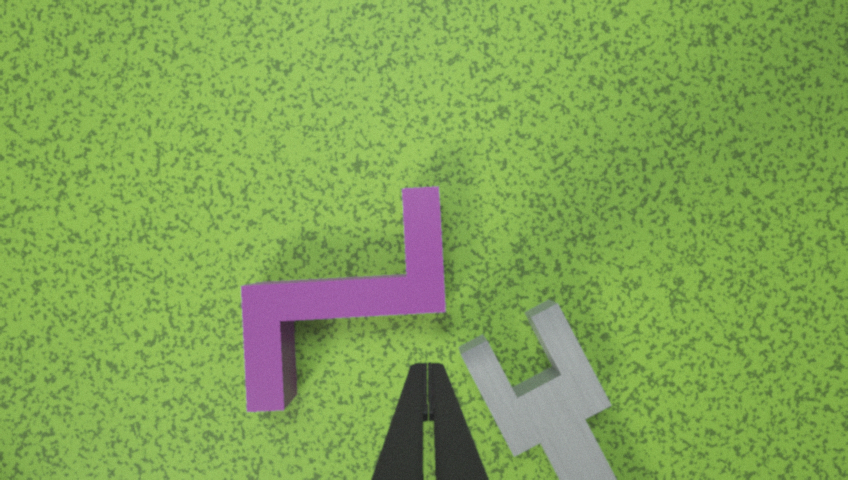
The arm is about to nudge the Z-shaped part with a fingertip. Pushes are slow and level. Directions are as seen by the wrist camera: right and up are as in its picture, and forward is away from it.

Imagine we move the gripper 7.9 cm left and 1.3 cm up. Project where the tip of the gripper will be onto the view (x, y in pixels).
(230, 334)

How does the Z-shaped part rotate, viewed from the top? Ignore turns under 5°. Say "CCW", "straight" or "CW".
CW

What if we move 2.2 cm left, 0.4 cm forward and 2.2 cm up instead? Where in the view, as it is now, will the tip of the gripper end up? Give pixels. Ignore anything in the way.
(374, 309)

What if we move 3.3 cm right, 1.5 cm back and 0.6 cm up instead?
(518, 362)

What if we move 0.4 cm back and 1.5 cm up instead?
(427, 331)
